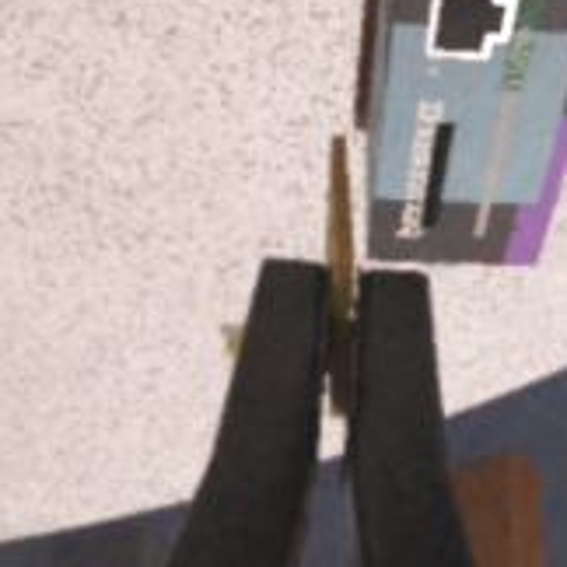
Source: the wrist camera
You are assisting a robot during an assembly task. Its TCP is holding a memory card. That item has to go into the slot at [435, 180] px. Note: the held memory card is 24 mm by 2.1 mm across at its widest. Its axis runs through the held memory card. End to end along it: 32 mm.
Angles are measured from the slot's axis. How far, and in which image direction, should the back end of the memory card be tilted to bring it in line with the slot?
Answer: 4° to the left
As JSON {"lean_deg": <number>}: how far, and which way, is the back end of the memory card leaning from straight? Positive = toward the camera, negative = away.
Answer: {"lean_deg": 18}
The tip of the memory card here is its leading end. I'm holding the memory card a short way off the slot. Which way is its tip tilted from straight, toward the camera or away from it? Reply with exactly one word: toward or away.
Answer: away
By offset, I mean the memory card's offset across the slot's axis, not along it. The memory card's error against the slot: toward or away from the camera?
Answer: Toward
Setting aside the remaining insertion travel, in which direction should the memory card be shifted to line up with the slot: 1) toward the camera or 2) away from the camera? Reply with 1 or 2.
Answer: 2
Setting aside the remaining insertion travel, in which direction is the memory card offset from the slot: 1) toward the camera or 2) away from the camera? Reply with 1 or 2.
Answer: 1
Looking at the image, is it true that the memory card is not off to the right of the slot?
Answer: Yes
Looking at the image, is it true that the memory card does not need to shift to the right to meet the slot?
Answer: No
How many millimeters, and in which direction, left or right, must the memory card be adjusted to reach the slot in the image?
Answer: 15 mm, right
